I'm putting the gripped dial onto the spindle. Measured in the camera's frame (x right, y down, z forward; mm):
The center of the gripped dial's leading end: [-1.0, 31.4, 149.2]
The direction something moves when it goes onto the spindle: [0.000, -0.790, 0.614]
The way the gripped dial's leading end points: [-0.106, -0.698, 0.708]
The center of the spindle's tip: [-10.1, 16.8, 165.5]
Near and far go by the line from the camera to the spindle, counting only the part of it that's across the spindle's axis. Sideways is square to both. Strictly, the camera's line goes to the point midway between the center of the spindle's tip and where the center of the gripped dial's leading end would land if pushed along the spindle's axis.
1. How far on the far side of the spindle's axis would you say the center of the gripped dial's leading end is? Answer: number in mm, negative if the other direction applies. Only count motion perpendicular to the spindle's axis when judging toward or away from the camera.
-4.3

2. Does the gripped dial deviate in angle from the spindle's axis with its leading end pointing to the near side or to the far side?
Far side

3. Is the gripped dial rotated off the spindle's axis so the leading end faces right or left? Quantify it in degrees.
Left, 5.8°

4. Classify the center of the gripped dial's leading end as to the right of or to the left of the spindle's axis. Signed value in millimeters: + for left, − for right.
-9.0
